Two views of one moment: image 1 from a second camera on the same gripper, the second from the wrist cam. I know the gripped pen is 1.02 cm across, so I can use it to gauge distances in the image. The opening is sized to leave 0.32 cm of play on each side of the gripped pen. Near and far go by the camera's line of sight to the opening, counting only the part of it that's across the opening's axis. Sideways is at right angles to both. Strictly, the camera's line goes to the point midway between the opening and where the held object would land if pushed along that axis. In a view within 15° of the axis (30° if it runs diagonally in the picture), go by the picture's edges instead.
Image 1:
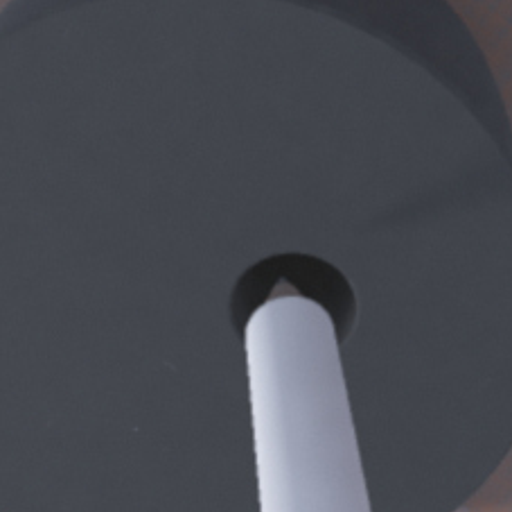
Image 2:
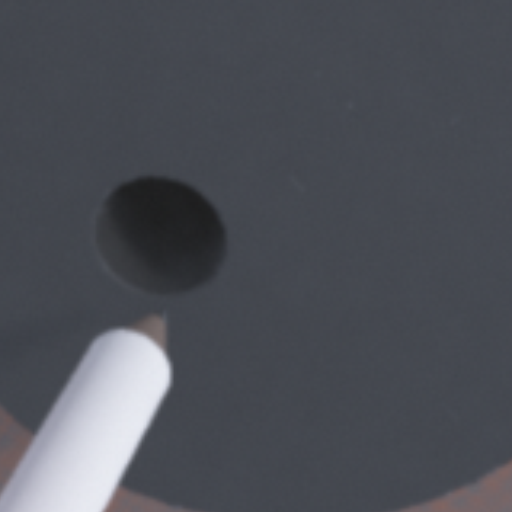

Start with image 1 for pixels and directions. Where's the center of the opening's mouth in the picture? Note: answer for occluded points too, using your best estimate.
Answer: [293, 310]
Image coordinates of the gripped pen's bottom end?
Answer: [282, 281]
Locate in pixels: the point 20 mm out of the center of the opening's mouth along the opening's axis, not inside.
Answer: [287, 394]
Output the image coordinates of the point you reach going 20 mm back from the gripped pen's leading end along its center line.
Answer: [294, 368]
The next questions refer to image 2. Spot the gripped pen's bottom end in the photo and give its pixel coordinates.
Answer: [160, 312]
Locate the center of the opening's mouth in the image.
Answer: [158, 238]
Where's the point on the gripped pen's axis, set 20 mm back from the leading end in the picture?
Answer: [109, 400]
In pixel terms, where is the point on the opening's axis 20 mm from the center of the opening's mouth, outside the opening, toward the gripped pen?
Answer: [126, 323]
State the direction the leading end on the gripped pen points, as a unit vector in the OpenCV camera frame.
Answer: [0.07, -0.53, 0.84]
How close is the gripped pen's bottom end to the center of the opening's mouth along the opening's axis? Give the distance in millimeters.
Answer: 5.5 mm
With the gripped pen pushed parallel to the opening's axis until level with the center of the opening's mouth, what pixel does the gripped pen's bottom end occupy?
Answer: [168, 289]
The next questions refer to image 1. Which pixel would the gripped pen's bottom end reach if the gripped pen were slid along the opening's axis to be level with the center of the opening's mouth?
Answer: [284, 261]
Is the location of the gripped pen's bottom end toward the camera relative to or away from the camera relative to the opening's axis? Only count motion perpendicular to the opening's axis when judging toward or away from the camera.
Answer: Toward
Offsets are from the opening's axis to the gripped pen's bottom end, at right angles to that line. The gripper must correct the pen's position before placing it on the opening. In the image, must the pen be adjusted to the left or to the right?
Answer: To the right
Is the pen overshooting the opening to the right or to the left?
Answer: left
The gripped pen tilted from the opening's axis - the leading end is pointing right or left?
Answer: Left
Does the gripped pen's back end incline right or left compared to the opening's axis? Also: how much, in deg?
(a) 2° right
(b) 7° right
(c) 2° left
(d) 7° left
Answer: b
